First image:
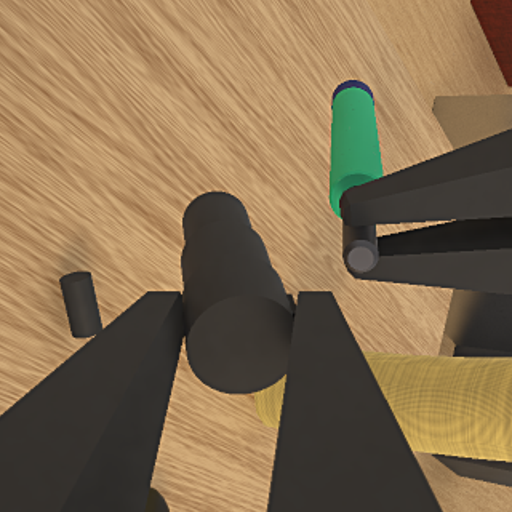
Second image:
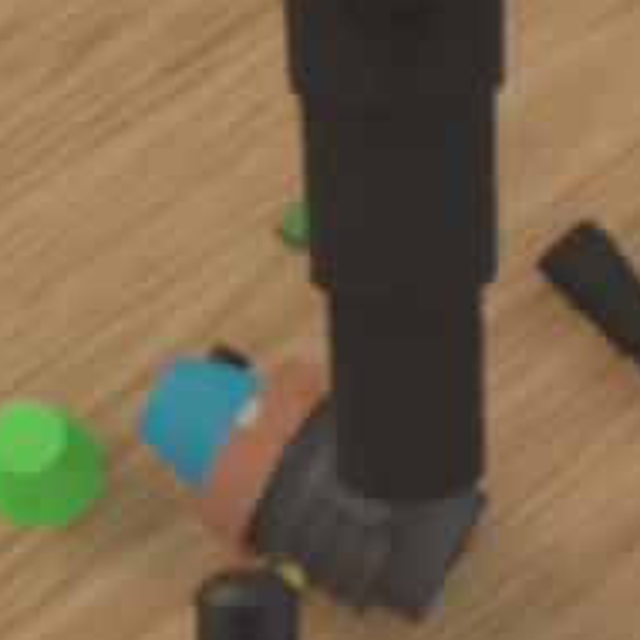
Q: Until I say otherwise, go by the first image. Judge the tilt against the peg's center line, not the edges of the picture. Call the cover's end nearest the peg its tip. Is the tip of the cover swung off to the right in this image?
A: No.
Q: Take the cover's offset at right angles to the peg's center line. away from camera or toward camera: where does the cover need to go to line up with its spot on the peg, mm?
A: away from camera, 4.9 mm
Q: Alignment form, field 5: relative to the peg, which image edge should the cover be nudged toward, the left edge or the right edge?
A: Right edge
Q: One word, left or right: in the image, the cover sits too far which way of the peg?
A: left
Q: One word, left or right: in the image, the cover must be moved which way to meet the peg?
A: right
